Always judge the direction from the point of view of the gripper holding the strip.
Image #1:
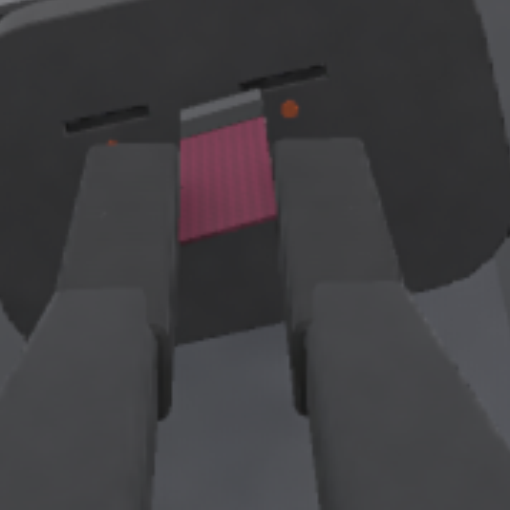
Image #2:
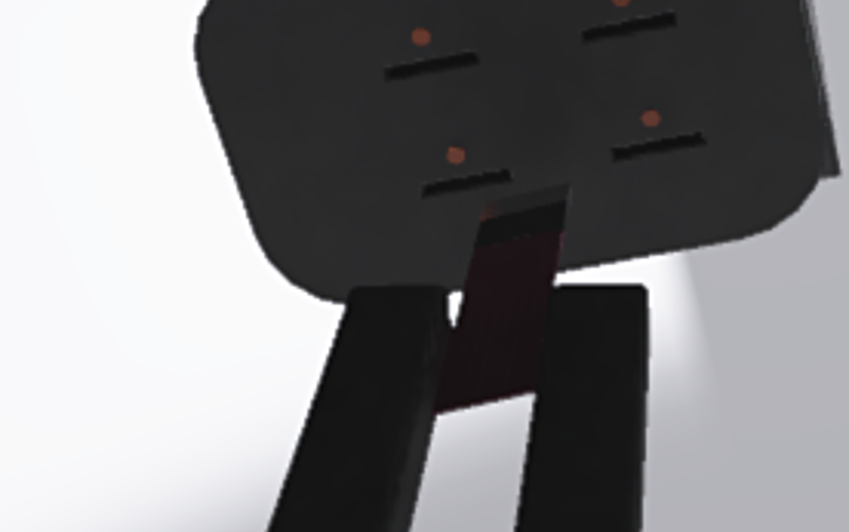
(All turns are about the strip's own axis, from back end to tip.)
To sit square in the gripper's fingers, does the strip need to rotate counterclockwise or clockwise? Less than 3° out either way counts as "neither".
clockwise
